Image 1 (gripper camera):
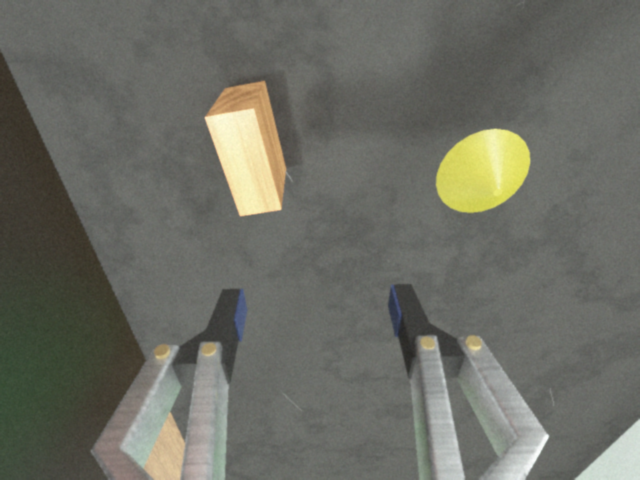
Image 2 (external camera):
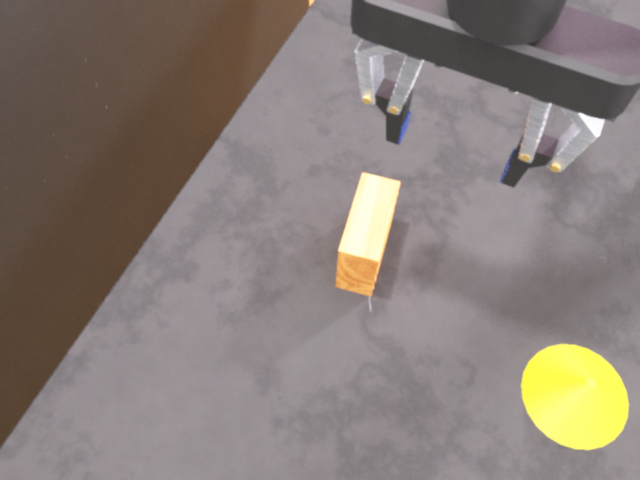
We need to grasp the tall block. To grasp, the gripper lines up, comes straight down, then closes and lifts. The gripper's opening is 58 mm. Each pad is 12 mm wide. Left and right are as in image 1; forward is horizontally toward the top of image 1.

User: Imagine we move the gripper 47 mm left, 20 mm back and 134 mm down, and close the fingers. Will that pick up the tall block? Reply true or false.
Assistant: true

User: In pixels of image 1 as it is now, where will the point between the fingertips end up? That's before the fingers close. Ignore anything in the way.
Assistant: (249, 183)

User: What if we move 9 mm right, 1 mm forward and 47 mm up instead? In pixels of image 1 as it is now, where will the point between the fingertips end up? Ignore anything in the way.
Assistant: (350, 409)

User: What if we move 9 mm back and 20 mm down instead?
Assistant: (316, 280)

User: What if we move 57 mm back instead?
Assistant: (317, 377)

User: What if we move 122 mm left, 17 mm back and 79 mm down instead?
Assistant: (111, 225)

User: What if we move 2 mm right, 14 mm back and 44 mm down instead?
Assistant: (319, 255)

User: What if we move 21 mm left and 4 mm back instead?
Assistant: (266, 304)

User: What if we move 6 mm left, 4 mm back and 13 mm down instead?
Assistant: (303, 282)
